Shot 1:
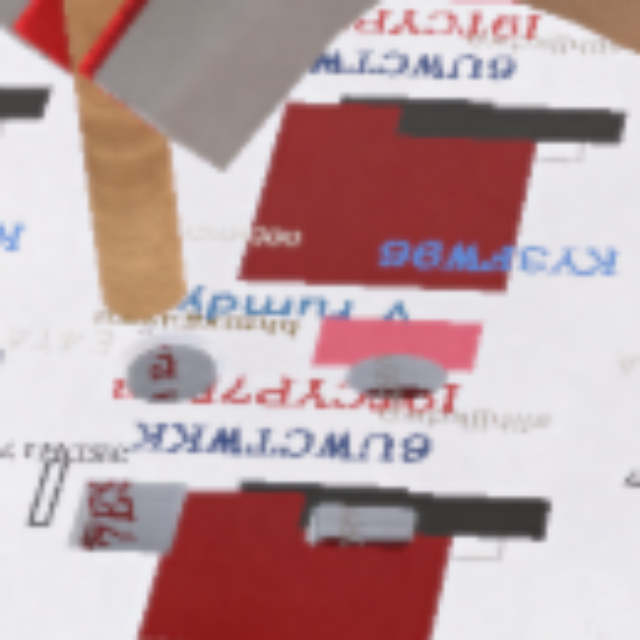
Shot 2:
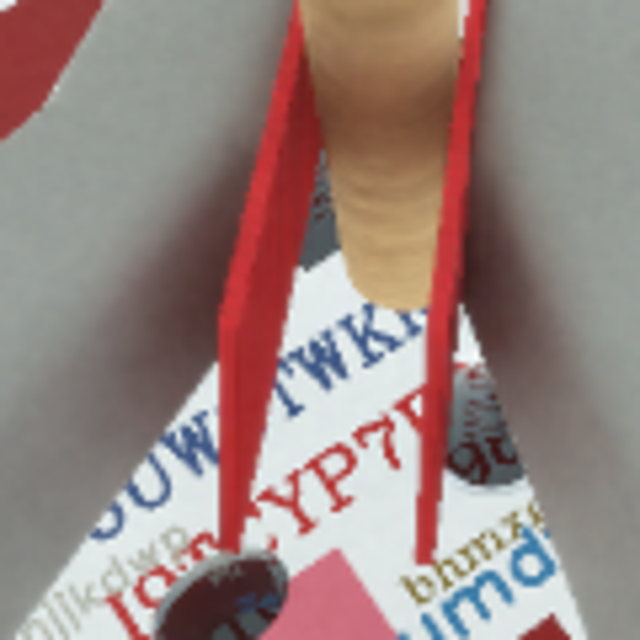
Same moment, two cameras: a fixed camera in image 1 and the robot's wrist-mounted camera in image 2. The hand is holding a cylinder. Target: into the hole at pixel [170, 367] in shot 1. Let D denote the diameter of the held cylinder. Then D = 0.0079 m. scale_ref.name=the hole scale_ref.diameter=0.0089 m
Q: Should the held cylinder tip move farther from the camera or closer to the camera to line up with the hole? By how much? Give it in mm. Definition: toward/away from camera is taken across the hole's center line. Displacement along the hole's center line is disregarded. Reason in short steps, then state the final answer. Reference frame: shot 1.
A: Shot 1: tip at (143, 291), hole at (170, 367)
Shot 2: tip at (404, 252), hole at (491, 420)
Let g be the gap along the axis, d the offset away from shot 1's camera, and s the offset to the right in shot 1
s ≈ -1.5 mm
In shot 1 it looks 7.3 mm out along the axis: 0.77 g + 0.64 d = 7.3
In shot 2 it looks 10.5 mm out along the axis: 0.24 g - 0.6 d - 0.77 s = 10.5
Solving: g = 16.8 mm, d = -8.8 mm
Answer: farther, 8.8 mm
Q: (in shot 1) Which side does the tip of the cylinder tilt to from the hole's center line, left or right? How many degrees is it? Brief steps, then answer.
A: Tip at (143, 291)
30 mm back along its center line: (112, 32)
If it were straight, that would be at (110, 31)
The difference has a component of 2.3 px right
At about 11.41 px/mm, that's 2.3 / 11.41 = 0.2 mm
Its top leans asin(0.2 / 30) = 0° that way
Answer: 0°
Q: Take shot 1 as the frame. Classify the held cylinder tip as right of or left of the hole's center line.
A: left
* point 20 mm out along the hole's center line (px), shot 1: (149, 204)
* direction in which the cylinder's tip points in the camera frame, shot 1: [-0.01, 0.79, 0.62]
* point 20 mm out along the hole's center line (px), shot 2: (495, 343)
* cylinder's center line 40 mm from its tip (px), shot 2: (381, 9)
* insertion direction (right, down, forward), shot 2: [-0.09, 0.42, 0.90]
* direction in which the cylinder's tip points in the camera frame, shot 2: [-0.09, 0.41, 0.91]
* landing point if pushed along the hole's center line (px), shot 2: (409, 325)
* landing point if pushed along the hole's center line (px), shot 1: (161, 429)
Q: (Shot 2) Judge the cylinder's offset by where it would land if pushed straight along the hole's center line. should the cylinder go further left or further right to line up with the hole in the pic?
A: further right
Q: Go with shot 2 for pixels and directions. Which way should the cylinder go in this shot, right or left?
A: It should go right.
